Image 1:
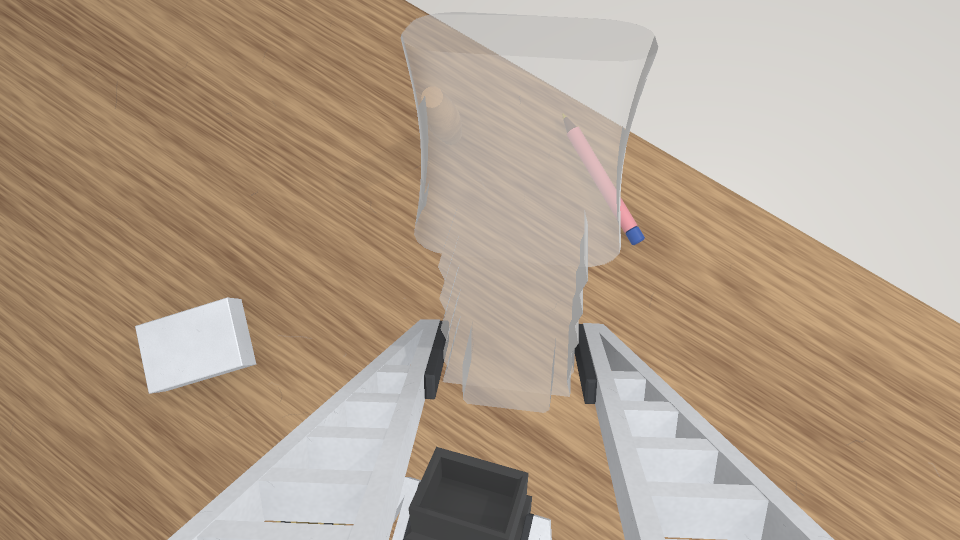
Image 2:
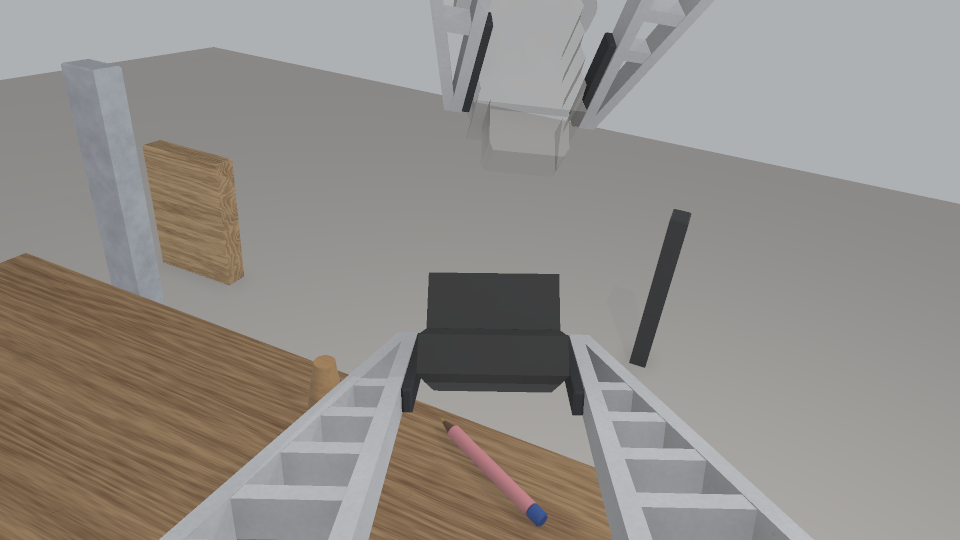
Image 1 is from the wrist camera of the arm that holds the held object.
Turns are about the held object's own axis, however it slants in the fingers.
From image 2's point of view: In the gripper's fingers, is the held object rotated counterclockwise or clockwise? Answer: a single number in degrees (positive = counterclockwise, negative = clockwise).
5.1
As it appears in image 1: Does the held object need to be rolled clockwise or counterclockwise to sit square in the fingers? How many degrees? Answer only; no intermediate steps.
5.1° counterclockwise
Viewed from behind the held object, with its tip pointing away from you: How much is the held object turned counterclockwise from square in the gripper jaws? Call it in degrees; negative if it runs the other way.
-5.1
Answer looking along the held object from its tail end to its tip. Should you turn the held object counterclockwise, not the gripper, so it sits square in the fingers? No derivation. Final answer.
Yes
